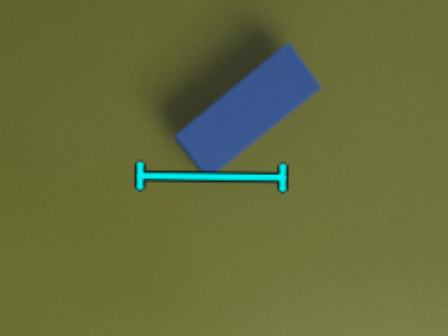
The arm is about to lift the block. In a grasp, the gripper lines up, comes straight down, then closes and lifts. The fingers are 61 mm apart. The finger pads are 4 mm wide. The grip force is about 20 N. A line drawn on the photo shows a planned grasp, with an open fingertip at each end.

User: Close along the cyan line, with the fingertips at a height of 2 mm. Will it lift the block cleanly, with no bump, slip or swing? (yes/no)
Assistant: no
